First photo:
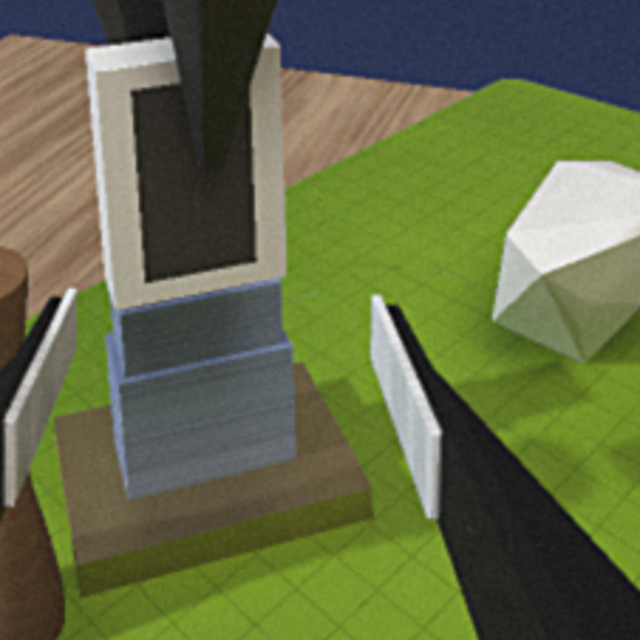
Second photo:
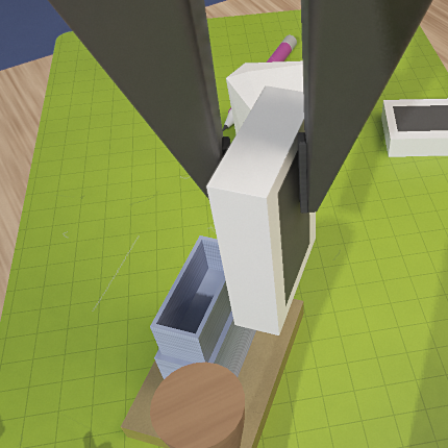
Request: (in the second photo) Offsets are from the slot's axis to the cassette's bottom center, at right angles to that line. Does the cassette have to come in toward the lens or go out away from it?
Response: out

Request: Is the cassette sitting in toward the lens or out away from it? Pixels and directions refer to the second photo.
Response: in

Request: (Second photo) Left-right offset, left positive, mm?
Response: -25 mm

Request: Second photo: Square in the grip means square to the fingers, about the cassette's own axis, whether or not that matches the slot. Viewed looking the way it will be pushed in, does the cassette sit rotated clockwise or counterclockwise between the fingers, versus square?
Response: clockwise
